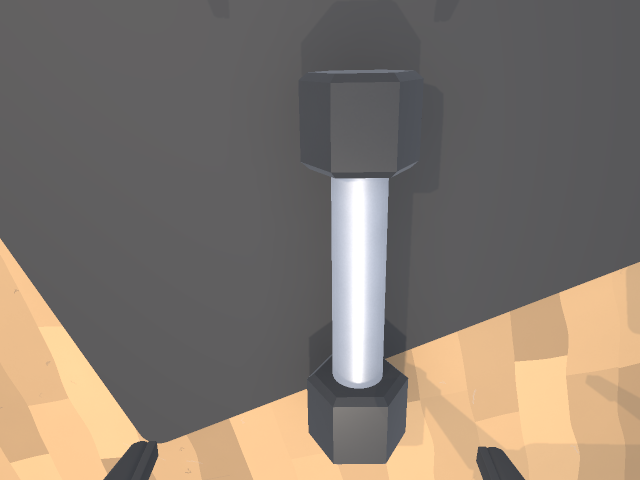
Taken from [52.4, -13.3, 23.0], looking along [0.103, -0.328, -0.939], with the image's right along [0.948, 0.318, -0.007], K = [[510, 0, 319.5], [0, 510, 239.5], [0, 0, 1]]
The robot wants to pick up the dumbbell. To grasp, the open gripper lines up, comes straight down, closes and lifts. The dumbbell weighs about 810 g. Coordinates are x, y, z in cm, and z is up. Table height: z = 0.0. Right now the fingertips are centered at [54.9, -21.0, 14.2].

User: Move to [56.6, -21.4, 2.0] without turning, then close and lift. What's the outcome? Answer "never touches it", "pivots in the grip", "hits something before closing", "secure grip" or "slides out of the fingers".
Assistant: secure grip

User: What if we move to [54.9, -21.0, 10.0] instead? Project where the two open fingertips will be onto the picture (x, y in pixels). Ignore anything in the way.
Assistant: [201, 344] and [436, 348]

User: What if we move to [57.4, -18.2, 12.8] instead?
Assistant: [313, 340] and [615, 345]
